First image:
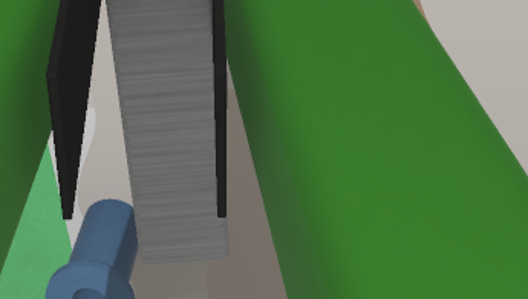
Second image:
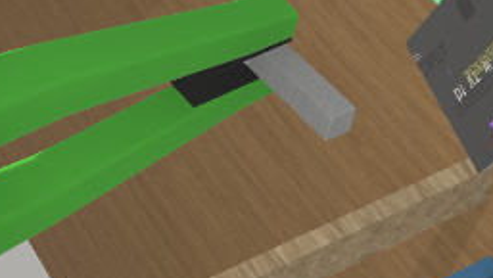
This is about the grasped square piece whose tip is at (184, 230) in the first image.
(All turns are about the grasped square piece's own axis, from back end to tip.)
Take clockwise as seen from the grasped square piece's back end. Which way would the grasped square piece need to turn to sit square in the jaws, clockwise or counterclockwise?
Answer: Clockwise
